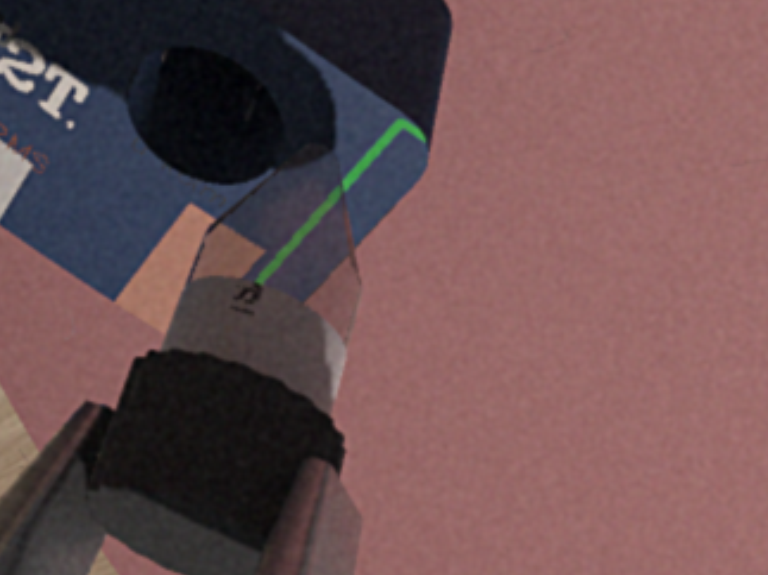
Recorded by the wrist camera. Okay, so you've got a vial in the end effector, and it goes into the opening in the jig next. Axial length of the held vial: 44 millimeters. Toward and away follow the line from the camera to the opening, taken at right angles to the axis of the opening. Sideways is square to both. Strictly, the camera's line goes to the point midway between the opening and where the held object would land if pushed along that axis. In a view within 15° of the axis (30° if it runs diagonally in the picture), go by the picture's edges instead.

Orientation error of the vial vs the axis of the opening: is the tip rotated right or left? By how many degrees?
2° right
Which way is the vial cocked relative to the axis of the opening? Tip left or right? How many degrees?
2° right
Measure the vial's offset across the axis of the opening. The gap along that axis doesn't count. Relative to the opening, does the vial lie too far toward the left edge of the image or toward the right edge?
It lies too far toward the right edge.
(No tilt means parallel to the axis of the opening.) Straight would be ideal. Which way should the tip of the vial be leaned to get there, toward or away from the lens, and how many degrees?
Away from the lens, 13°
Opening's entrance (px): [204, 118]
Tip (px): [320, 157]
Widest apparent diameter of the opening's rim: 170 px
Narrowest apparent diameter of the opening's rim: 124 px
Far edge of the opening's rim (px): [186, 175]
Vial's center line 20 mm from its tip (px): [267, 314]
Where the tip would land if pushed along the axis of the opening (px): [323, 146]
